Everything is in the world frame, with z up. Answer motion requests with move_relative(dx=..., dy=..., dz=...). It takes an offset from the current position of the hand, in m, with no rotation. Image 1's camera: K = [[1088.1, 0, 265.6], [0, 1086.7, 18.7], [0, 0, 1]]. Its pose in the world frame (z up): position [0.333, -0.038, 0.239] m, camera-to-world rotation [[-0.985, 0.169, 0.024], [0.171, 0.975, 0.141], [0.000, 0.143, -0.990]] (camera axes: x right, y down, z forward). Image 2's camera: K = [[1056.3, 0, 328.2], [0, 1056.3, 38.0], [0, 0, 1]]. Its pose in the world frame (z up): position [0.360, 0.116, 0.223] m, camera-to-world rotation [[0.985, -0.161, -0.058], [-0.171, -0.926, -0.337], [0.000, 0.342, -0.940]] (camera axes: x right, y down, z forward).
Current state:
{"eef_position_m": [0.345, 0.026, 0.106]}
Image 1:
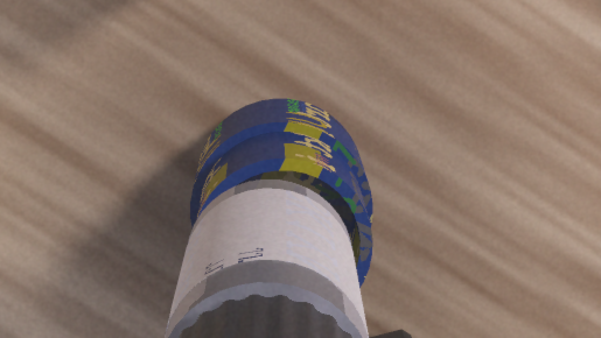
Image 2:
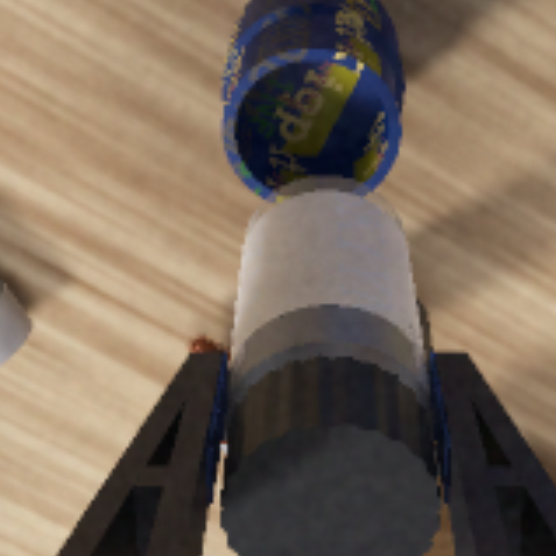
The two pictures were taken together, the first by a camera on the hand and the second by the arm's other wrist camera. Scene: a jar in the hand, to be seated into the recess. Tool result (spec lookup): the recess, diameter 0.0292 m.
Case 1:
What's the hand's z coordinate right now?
0.106 m

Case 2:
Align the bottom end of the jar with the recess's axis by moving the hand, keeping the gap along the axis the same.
move_relative(dx=-0.001, dy=0.008, dz=0.000)
